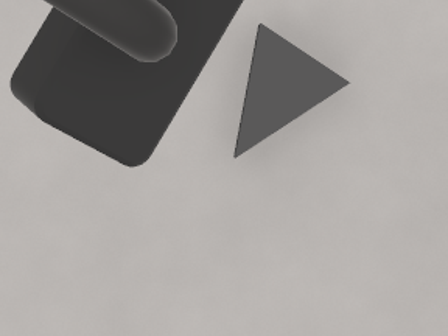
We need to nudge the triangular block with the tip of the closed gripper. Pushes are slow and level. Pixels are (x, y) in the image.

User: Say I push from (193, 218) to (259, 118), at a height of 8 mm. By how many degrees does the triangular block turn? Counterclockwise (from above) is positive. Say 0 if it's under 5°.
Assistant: 0
